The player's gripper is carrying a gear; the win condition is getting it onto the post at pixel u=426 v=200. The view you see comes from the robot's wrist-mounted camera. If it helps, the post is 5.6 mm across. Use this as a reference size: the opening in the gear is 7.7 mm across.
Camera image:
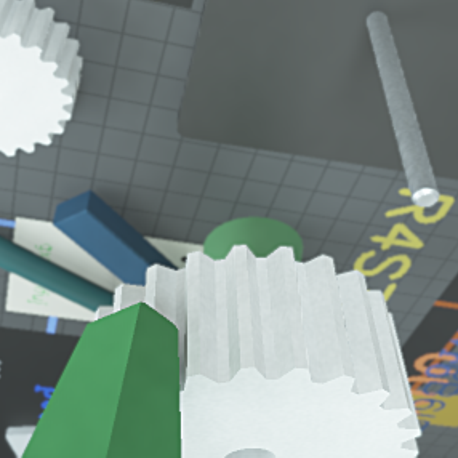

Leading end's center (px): (242, 342)
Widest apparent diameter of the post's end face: 20 px
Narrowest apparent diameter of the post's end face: 12 px
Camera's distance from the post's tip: 15.6 cm
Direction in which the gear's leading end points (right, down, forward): [-0.07, -0.61, 0.79]
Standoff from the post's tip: 37 mm
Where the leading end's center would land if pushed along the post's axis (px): (239, 172)
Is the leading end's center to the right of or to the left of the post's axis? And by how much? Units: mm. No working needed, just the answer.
37 mm left
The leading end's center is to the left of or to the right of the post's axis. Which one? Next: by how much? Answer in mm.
37 mm left
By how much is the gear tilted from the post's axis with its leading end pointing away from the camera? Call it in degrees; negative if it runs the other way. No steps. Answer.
+1
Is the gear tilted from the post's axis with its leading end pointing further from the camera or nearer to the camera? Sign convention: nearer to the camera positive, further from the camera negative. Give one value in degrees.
-1
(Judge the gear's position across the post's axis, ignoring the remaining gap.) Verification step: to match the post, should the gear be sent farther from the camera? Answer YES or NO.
YES
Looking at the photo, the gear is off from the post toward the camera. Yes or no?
Yes
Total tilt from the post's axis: 3 degrees
